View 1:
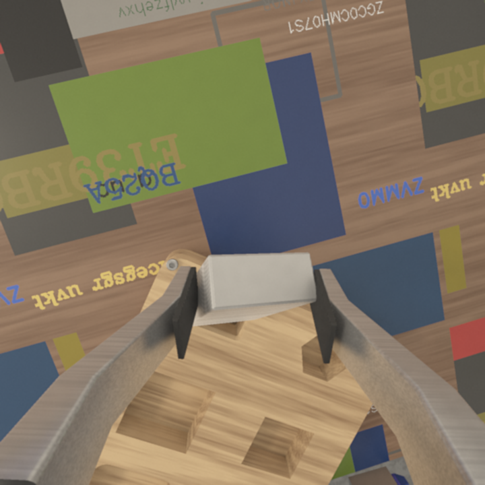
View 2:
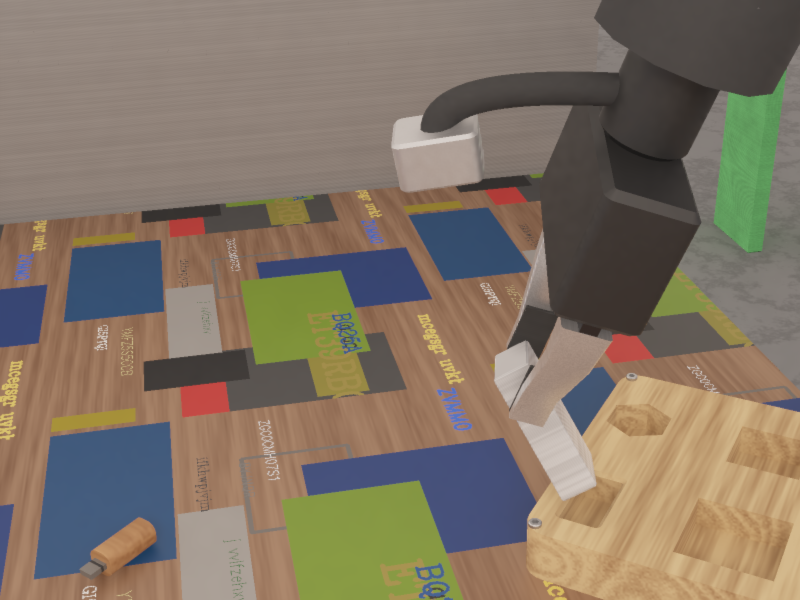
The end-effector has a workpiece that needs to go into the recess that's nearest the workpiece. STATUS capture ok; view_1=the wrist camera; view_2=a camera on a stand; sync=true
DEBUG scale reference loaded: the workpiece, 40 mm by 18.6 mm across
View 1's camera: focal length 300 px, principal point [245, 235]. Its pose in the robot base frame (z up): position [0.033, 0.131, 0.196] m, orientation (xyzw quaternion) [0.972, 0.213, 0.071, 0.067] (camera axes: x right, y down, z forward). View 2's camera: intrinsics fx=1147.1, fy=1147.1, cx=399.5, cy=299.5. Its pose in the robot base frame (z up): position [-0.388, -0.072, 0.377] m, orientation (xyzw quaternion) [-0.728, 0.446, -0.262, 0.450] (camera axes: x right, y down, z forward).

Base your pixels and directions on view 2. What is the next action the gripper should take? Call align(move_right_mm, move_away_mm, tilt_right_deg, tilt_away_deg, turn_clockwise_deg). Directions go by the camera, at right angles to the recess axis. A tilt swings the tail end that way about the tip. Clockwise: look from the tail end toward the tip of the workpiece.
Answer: align(7.4, -2.5, 31, -10, 26)
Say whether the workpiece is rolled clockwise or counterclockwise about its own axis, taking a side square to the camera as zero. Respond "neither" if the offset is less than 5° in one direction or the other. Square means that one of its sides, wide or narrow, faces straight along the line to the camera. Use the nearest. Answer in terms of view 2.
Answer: Clockwise
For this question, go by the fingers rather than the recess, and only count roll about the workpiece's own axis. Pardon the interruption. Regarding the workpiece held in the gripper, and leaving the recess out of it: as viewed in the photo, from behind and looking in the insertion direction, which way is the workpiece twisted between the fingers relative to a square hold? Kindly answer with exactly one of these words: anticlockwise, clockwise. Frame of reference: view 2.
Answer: anticlockwise
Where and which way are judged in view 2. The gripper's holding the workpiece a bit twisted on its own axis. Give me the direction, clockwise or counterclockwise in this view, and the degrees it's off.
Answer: Counterclockwise, 9°
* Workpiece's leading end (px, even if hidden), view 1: [219, 306]
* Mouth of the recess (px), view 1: [213, 311]
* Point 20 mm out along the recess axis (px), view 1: [213, 327]
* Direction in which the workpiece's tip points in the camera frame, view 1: [-0.31, 0.35, 0.88]
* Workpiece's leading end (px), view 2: [577, 478]
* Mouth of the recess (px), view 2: [591, 497]
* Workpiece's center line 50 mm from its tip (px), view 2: [530, 393]
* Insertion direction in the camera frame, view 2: [0.02, 0.89, 0.46]
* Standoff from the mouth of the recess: 9.0 mm
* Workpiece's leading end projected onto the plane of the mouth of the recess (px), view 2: [577, 492]
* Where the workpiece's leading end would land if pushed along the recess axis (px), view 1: [219, 300]
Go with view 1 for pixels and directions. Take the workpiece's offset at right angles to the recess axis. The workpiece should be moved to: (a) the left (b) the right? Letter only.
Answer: a
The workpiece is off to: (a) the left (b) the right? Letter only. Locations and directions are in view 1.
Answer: b
